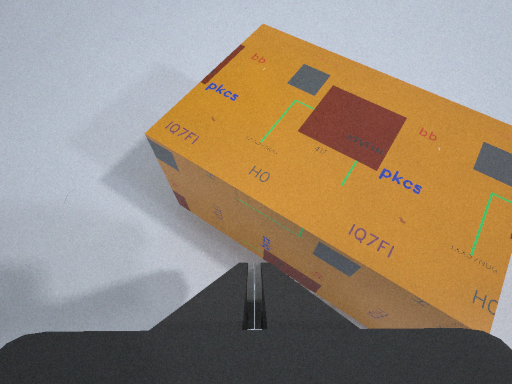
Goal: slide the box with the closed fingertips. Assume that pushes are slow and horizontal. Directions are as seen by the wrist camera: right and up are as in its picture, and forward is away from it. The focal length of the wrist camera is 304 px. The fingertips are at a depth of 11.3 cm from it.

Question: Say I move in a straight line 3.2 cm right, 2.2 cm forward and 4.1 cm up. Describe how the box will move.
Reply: It slides along with almost no turn.
